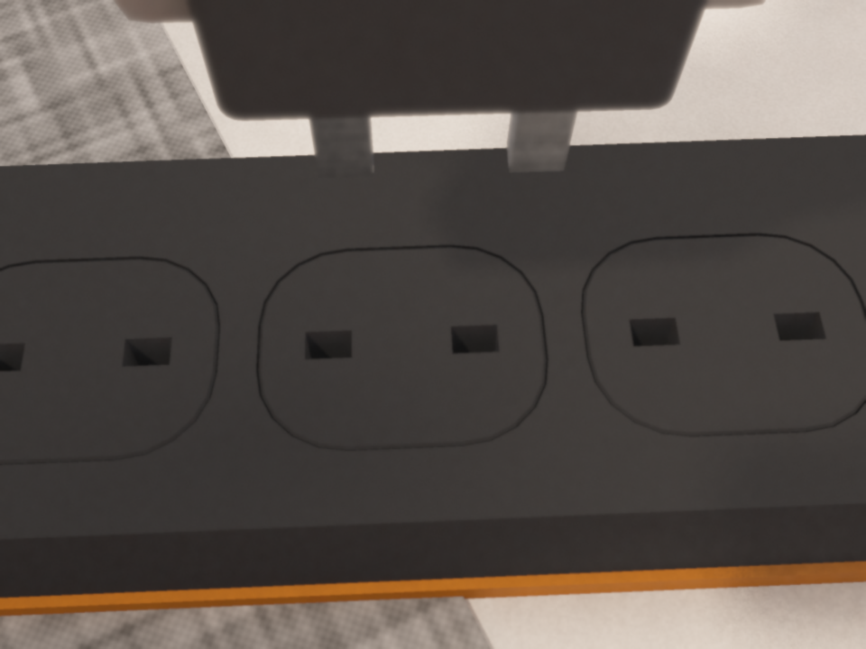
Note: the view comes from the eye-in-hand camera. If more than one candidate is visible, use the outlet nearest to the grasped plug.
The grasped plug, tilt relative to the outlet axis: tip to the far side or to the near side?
Far side
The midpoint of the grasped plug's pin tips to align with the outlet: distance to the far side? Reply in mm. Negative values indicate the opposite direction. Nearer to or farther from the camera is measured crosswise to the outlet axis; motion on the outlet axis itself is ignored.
-0.3
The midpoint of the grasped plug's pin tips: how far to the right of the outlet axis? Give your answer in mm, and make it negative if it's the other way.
5.9
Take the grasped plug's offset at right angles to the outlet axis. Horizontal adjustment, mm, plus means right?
-5.9 mm
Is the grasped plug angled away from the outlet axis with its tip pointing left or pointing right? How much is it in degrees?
Left, 0.8°
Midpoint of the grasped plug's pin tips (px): (440, 161)
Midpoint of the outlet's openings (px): (401, 341)
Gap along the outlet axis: 41.8 mm
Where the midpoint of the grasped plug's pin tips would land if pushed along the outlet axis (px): (440, 338)
